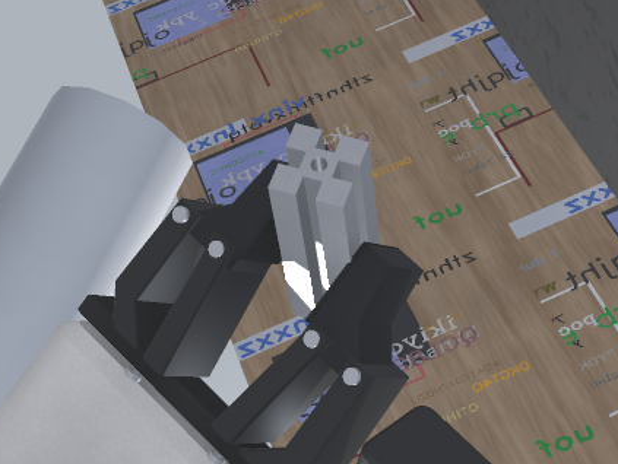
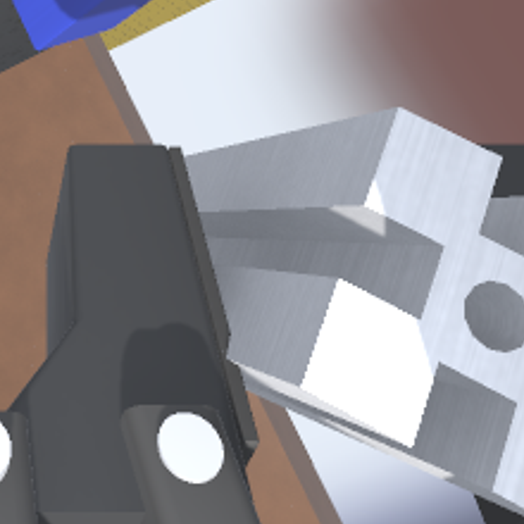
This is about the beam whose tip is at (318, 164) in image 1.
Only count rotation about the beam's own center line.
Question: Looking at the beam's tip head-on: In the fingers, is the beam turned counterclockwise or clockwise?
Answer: Counterclockwise
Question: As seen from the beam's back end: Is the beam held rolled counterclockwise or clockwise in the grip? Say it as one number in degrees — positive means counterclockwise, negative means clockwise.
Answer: -28
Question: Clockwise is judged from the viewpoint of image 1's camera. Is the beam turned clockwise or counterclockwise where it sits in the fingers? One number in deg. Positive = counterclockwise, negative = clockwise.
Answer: 28
